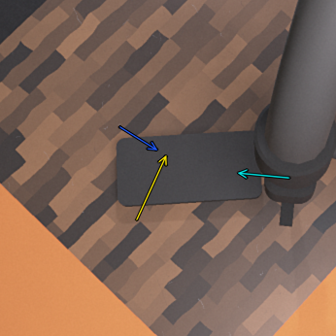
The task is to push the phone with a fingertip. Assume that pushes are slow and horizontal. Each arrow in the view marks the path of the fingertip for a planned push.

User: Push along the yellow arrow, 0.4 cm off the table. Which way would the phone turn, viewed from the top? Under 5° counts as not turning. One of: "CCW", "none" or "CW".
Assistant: CW
